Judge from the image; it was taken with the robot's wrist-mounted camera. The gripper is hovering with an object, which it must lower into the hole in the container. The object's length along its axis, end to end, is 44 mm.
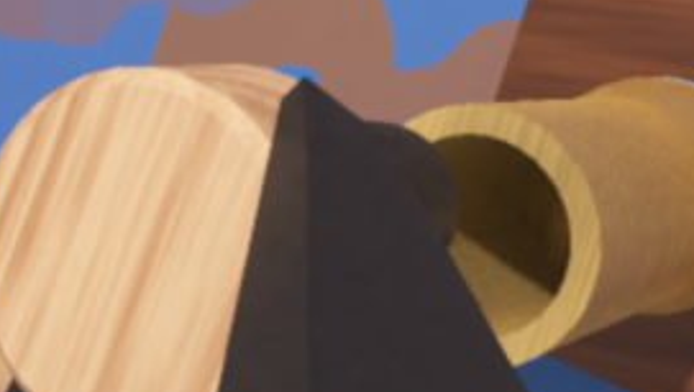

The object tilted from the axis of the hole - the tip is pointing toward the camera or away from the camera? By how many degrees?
1.6° away
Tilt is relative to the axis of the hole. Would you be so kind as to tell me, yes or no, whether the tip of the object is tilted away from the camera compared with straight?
Yes
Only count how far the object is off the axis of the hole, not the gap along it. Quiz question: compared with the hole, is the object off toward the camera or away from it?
Away from it
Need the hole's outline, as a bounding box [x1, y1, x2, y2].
[377, 133, 571, 339]
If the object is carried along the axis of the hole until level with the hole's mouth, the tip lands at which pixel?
[437, 193]
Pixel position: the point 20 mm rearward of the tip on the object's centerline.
[284, 225]
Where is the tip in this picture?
[382, 202]
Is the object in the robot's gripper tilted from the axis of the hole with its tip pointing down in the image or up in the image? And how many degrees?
1.4° up
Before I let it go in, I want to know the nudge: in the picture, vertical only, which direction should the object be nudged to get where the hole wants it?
Down
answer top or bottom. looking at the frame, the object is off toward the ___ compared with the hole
top
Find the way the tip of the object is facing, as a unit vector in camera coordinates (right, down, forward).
[0.46, 0.05, 0.89]
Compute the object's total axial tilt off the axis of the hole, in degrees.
2.2
